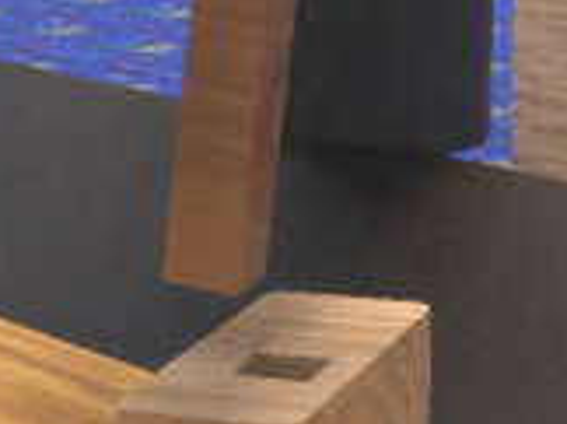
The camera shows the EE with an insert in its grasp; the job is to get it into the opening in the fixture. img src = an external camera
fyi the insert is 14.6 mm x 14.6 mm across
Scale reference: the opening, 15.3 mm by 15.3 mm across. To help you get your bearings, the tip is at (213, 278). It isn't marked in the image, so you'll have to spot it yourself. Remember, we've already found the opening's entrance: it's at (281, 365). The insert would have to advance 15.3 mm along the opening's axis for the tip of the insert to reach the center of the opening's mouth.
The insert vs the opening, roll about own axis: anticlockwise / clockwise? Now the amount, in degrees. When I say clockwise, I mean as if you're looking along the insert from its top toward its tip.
1.8 degrees clockwise
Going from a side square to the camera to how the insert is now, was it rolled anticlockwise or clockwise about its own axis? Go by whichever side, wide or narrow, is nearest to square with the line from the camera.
clockwise
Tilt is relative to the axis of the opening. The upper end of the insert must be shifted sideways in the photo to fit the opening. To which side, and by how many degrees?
Left, 7.2°
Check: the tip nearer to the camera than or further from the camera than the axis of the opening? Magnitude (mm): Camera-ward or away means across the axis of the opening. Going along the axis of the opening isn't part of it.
Unclear from this view: probably between 5.0 mm further and 15.0 mm further. A closer look or another angle would help.
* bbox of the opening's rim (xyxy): [228, 350, 333, 380]
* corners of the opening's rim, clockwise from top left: (228, 373), (258, 350), (333, 357), (306, 380)
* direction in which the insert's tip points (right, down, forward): [-0.11, 0.95, 0.30]
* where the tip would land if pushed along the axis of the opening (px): (215, 355)
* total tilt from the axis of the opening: 8.0 degrees
